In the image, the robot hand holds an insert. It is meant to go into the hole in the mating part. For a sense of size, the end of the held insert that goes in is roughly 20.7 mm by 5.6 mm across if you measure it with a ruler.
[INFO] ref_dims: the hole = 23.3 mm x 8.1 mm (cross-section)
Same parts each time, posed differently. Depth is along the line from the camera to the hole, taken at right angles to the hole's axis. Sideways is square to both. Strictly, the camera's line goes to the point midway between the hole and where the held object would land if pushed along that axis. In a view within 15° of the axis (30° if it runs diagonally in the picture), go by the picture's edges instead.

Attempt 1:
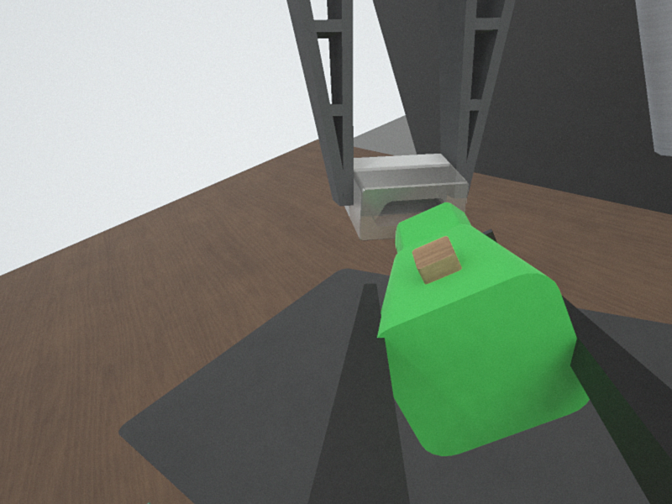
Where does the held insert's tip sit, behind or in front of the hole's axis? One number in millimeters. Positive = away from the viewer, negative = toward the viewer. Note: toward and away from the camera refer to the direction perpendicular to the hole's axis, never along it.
-2.7
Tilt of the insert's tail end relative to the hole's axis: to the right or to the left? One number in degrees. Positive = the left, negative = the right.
6
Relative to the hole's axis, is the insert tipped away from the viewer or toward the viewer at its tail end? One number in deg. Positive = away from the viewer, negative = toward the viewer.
-8
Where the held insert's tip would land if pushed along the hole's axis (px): (413, 203)
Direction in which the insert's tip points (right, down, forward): [-0.03, -0.47, 0.88]

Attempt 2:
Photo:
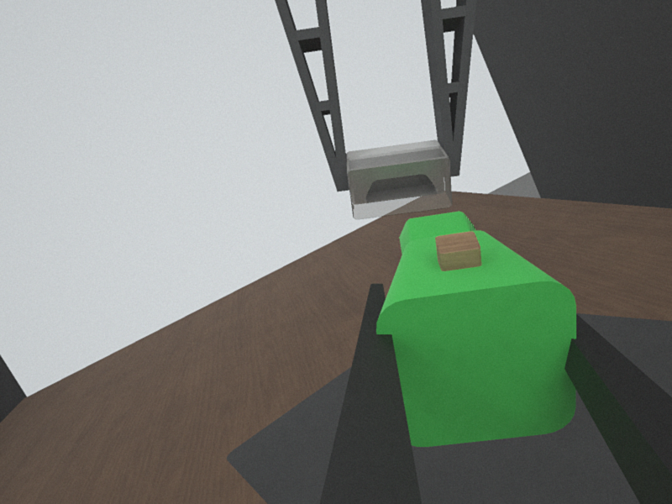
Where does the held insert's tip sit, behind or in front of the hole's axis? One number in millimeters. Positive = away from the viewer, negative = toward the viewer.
3.7
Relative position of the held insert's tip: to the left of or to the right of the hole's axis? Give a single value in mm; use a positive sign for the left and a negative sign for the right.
-6.1
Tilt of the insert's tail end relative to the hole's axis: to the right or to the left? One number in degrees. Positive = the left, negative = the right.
3
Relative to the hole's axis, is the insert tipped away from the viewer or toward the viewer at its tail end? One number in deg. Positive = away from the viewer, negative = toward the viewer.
2
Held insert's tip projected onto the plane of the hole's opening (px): (422, 192)
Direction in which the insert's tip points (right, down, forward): [0.03, -0.45, 0.89]

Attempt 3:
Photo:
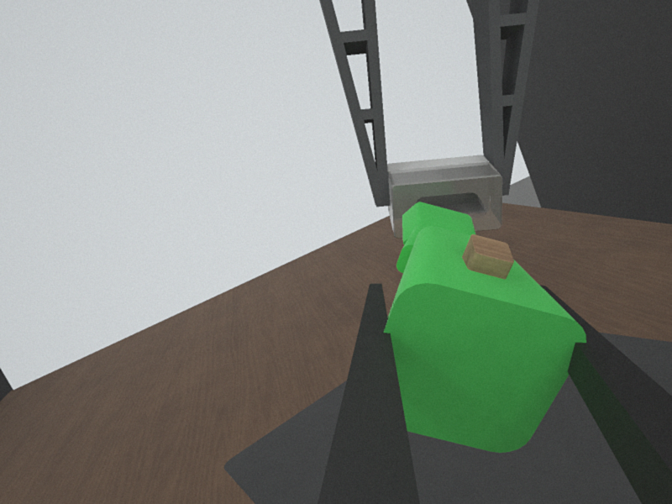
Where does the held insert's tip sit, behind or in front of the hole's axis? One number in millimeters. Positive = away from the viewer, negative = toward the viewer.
-3.7
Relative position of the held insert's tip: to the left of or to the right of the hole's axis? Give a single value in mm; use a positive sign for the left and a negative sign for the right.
2.7
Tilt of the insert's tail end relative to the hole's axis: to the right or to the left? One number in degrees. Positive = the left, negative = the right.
7
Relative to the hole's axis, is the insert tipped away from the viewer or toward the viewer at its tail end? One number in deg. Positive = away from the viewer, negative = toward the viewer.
3
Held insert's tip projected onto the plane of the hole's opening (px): (433, 201)
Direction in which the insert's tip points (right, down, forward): [0.08, -0.49, 0.87]

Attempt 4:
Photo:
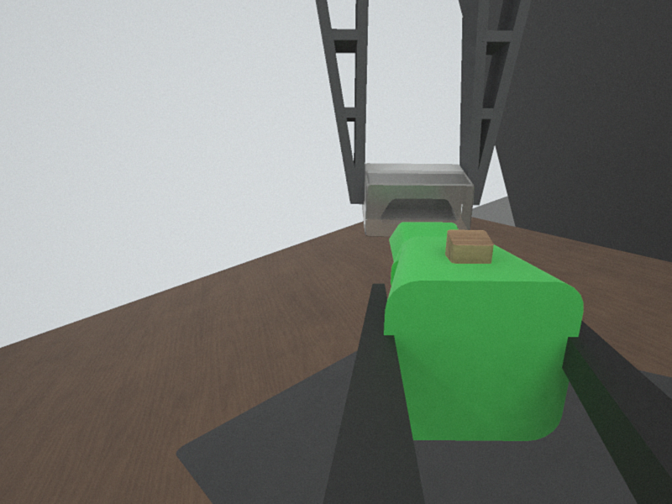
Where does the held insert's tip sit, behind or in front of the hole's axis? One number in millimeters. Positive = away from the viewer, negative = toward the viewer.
0.0
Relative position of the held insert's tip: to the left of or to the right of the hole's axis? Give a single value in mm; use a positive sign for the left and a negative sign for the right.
0.0
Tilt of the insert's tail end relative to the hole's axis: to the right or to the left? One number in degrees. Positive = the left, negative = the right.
0
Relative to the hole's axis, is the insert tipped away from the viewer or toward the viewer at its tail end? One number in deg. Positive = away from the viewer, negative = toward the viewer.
0
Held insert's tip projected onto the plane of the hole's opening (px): (419, 211)
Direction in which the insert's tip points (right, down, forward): [0.00, -0.40, 0.91]
